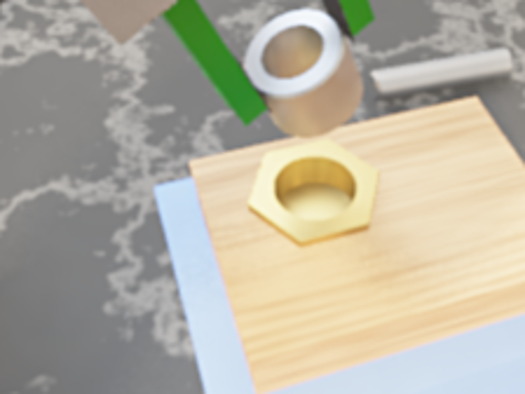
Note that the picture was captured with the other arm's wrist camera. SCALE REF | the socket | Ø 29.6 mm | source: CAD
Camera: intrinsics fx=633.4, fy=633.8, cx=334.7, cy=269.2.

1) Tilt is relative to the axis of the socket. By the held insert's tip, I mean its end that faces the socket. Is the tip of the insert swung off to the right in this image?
Yes.

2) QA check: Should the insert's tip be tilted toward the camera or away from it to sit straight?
The tip should be tilted 12.0° toward the camera.

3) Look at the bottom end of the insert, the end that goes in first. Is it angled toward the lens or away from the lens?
away

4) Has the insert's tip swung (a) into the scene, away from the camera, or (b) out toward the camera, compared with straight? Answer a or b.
a
